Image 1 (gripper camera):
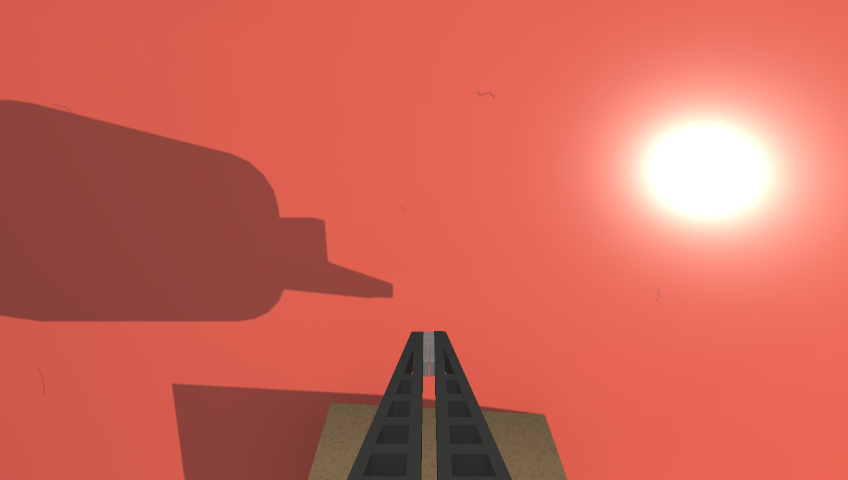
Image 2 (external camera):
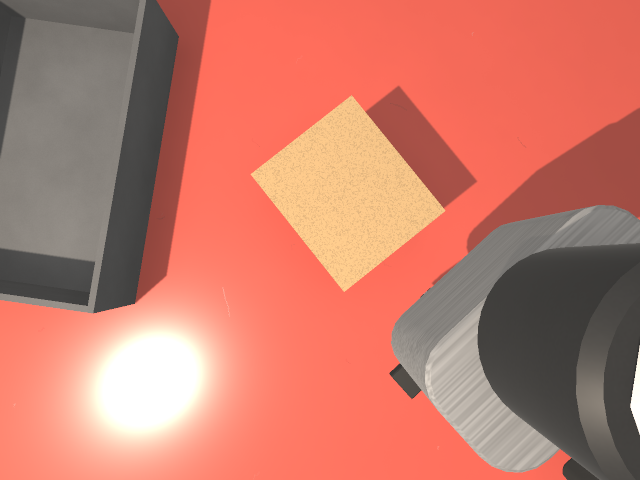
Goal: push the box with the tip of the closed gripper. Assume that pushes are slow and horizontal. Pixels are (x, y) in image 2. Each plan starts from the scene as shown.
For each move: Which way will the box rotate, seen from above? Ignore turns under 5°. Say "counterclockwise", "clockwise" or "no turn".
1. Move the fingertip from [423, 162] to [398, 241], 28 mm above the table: clockwise
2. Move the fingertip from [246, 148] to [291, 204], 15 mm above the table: counterclockwise
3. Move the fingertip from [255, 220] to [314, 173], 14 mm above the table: clockwise
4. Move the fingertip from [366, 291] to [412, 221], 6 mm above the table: counterclockwise
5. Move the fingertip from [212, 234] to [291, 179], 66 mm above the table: clockwise
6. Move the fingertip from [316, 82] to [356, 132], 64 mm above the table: clockwise
